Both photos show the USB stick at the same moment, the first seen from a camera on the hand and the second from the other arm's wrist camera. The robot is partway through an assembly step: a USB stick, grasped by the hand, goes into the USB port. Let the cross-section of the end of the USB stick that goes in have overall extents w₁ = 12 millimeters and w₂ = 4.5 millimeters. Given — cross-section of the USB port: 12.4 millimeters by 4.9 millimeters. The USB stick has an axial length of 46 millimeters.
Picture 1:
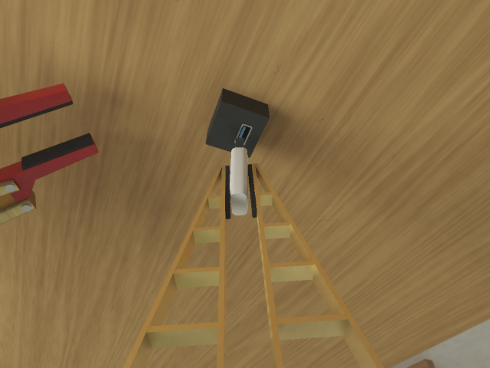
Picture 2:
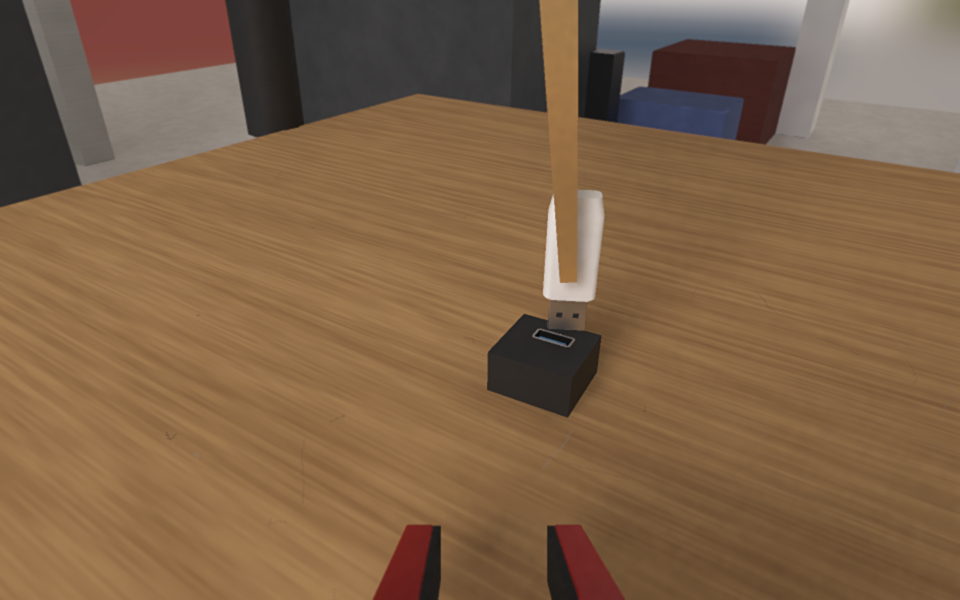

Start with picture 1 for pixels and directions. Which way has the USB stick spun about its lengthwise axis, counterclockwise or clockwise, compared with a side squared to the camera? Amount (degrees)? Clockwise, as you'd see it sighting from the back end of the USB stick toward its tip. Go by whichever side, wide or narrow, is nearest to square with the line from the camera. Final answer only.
counterclockwise, 3°

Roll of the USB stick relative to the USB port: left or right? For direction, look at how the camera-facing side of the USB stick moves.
left

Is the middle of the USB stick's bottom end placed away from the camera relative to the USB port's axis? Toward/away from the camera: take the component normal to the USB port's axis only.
yes

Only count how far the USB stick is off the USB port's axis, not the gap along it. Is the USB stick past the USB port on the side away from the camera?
Yes
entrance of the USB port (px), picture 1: (243, 135)
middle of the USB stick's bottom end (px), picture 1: (240, 146)
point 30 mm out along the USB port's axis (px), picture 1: (243, 168)
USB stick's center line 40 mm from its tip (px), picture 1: (239, 195)
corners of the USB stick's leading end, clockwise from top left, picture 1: (235, 137), (243, 137), (244, 155), (236, 155)
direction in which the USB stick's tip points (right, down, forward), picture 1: [0.00, -0.66, 0.75]
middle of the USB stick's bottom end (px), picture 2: (565, 326)
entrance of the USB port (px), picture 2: (553, 337)
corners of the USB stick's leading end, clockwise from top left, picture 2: (547, 322), (583, 324), (584, 331), (547, 329)
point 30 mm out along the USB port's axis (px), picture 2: (559, 257)
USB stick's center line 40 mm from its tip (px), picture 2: (576, 213)
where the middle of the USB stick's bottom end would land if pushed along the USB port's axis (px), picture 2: (564, 341)
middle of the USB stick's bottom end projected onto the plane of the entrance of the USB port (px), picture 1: (240, 140)
